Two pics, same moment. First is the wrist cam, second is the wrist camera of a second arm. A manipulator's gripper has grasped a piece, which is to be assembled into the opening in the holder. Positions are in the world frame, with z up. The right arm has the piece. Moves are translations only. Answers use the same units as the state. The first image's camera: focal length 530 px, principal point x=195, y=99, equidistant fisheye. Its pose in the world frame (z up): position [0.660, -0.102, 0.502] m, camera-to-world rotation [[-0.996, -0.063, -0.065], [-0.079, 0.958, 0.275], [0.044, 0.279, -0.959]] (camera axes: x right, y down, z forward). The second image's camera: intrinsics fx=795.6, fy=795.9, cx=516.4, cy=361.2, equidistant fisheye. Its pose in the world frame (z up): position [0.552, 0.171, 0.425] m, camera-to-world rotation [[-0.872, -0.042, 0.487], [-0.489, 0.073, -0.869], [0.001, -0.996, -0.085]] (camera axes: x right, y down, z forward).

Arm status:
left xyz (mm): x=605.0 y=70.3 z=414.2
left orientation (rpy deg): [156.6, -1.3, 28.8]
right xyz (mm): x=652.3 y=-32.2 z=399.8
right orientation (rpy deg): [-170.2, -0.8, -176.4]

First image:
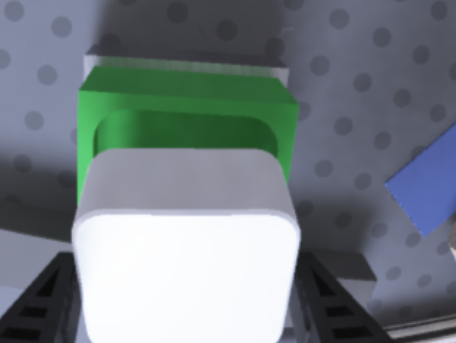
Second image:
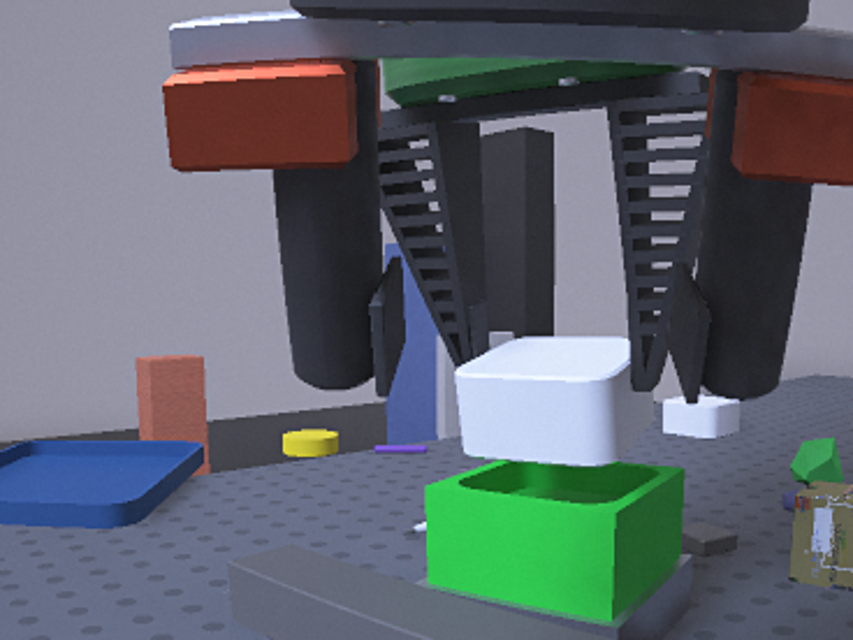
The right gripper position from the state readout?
x=652.3 y=-32.2 z=399.8
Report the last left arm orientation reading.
[156.6, -1.3, 28.8]
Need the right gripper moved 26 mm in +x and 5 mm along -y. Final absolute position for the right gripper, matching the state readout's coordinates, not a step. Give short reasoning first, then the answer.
Now at x=652.3 y=-32.2 z=399.8
Move by x=26.0 y=-5.0 z=0.0
x: 652.3 + 26.0 = 678.3
y: -32.2 - 5.0 = -37.2
z: 399.8 + 0.0 = 399.8
So: x=678.3 y=-37.2 z=399.8
